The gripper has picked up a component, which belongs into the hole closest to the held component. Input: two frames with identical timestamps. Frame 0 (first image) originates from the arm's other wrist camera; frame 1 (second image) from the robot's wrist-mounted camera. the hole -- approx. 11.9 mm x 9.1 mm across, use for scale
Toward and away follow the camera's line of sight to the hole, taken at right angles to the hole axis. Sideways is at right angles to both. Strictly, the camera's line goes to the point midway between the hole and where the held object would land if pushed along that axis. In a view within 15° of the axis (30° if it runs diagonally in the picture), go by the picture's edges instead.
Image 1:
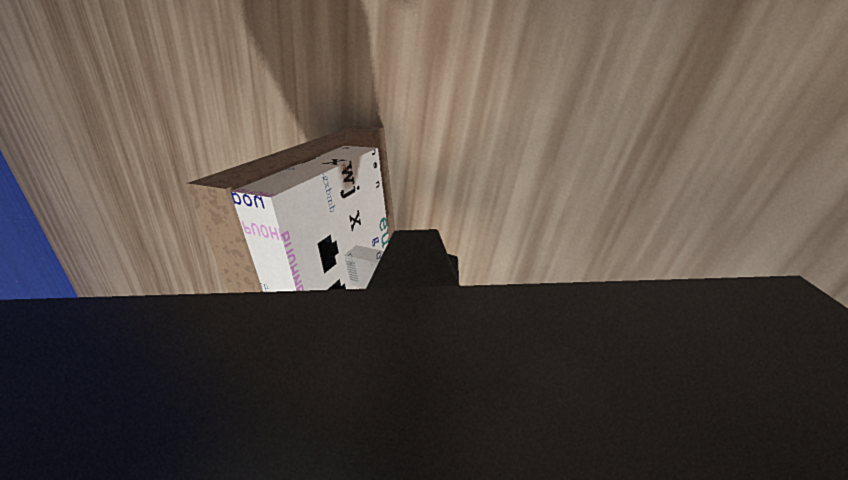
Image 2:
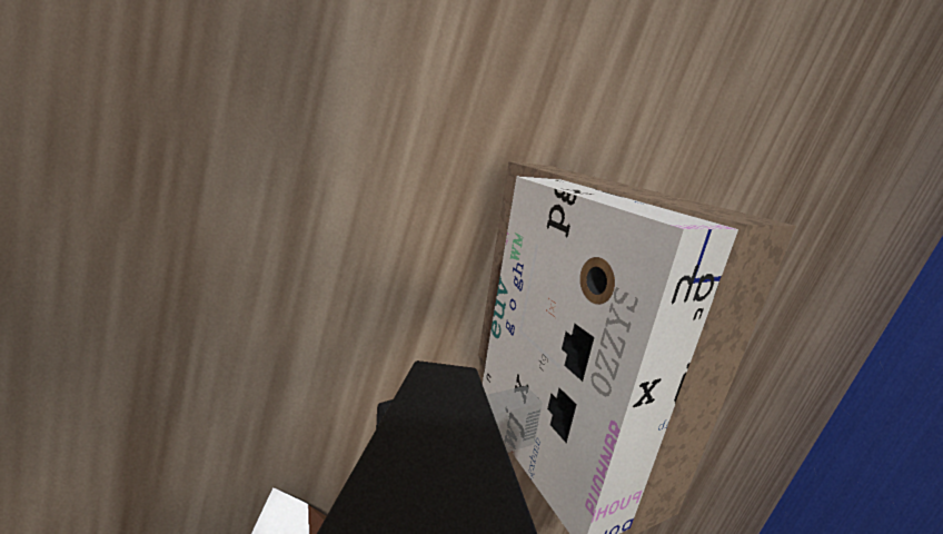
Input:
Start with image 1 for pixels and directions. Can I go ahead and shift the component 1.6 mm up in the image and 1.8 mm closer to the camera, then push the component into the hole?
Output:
No. Roll the component 2.2° clockwise, as seen from its rear end. Then make that move, and slide it straight in.
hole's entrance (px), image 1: (327, 254)
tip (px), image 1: (352, 264)
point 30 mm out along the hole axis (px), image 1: (404, 271)
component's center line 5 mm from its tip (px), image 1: (365, 267)
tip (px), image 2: (531, 414)
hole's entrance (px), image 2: (562, 415)
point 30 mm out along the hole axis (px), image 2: (452, 444)
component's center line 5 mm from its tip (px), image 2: (513, 419)
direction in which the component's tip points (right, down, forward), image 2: [0.88, -0.05, 0.48]
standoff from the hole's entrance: 9.8 mm
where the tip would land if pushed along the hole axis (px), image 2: (563, 406)
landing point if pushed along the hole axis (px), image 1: (329, 259)
